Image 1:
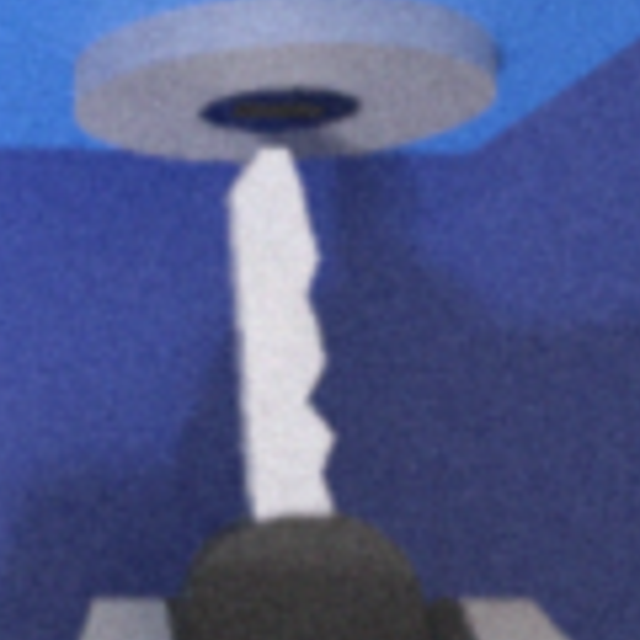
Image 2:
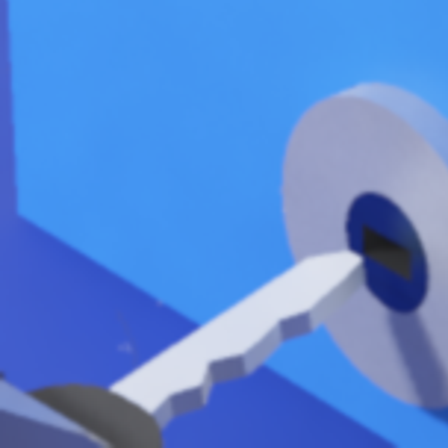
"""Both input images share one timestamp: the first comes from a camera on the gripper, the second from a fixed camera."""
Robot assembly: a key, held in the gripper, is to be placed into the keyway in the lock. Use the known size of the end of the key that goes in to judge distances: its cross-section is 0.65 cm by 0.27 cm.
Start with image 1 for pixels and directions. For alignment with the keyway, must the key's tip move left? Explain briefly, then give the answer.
Tip at (269,151), keyway at (279,110)
Gap along the axis ≈ 3.2 mm
Pushed straight in, it lands at (268,112)
Its miss has a component of 11.1 px left
Scale that way ≈ 13.1 px/mm
Offset = 11.1 / 13.1 = 0.8 mm
Answer: No
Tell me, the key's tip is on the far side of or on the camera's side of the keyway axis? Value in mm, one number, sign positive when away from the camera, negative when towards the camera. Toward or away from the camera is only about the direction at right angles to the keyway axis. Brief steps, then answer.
Image 1: tip at (269,151), keyway at (279,110)
Image 2: tip at (356,266), keyway at (387,252)
Let g be the gap along the axis, d the offset away from image 1's camera, and s the offset to the right in image 1
s ≈ -0.9 mm
In image 1 it looks 3.1 mm out along the axis: 0.96 g + 0.28 d = 3.1
In image 2 it looks 0.0 mm across the axis (down is positive): 0.92 d + 0.4 s = 0.0
Solving: g = 3.1 mm, d = 0.4 mm
Answer: 0.4
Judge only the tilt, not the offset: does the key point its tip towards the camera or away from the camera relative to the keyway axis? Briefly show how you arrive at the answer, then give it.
If it were straight, the key would be seen about 76° from end-on
It's seen about 84° from end-on
Its back end leans 84 - 76 = 8° away from the camera, so its tip points towards the camera
Answer: Towards
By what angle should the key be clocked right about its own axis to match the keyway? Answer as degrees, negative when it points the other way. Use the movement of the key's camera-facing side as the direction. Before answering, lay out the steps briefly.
Across its tip, its midline runs from (257,152) to (281,151)
Matched to the keyway, that would run from (257,152) to (281,151)
So it's rolled about 0°
Answer: 0
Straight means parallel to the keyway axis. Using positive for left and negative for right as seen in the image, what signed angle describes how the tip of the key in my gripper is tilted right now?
2°
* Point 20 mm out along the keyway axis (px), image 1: (289,367)
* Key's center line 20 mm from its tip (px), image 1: (286,410)
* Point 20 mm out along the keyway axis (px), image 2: (218,327)
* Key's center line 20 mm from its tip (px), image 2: (197,372)
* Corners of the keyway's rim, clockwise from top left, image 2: (362,223), (411,251), (411,282), (363,253)
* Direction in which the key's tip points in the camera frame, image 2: [0.60, -0.41, 0.69]
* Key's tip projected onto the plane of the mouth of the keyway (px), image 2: (382,254)
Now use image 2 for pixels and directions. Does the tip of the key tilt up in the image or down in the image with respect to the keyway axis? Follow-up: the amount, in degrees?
9° up
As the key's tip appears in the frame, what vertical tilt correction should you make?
Tip tilted down
